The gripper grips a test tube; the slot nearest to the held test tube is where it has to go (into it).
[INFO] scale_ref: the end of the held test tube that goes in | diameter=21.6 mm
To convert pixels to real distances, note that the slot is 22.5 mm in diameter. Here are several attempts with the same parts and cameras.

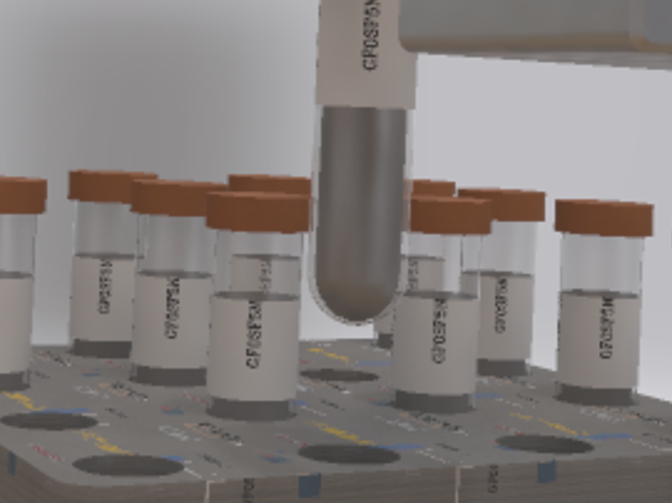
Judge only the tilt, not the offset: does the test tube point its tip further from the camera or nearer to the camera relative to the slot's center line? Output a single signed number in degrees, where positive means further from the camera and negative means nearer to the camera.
0
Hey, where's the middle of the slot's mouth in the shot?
(348, 454)
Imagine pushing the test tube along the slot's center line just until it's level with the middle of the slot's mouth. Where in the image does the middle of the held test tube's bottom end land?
(348, 454)

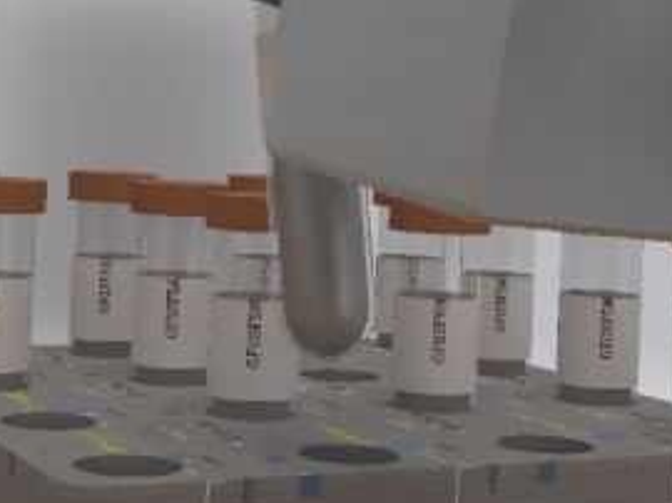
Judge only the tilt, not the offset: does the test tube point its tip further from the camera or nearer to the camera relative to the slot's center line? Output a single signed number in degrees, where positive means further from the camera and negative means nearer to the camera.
-3
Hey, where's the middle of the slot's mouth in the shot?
(348, 454)
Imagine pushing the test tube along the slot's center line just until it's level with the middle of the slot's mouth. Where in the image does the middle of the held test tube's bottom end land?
(326, 456)

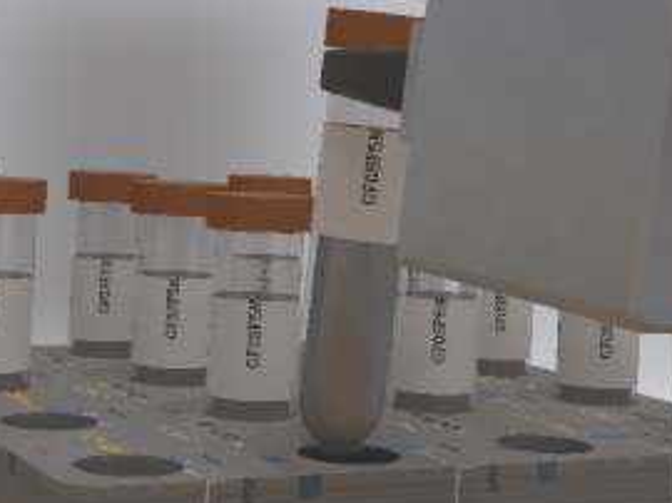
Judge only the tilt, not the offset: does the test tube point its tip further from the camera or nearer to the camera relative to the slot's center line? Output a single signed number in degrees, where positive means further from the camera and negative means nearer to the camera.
1
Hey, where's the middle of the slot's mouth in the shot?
(348, 454)
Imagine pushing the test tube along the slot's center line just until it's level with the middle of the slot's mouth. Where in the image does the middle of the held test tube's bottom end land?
(334, 453)

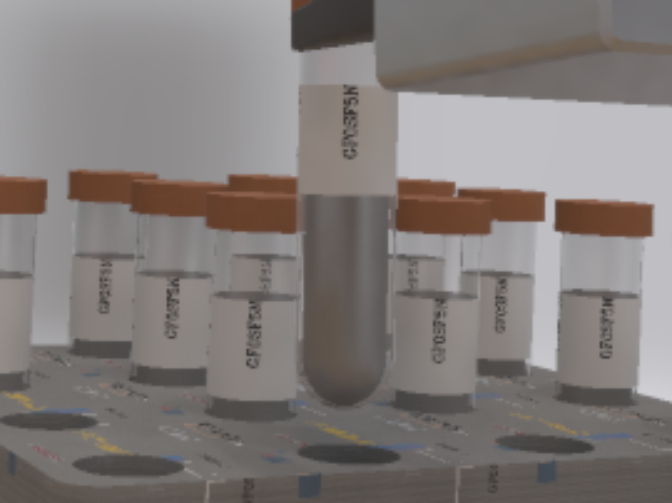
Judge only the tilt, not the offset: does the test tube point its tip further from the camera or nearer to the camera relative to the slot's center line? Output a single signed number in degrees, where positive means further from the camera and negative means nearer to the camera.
0
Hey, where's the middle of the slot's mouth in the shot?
(348, 454)
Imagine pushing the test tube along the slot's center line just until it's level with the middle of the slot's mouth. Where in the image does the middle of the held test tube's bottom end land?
(341, 449)

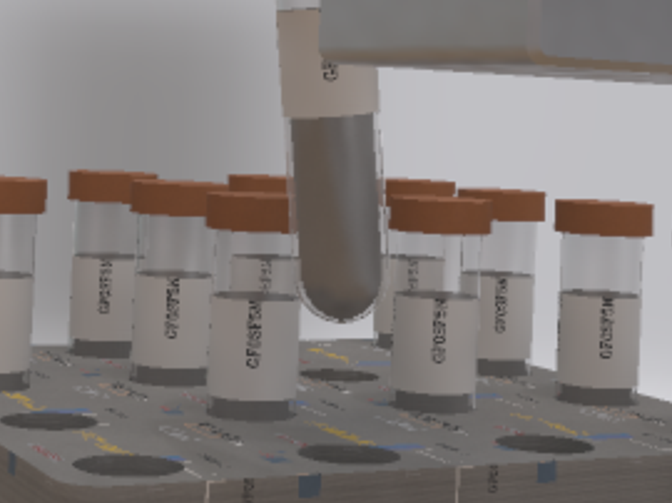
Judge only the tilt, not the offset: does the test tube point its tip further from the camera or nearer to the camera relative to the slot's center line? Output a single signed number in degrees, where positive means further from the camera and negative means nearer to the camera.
4
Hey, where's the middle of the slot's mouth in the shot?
(348, 454)
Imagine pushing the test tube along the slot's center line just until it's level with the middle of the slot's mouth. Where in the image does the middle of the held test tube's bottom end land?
(339, 441)
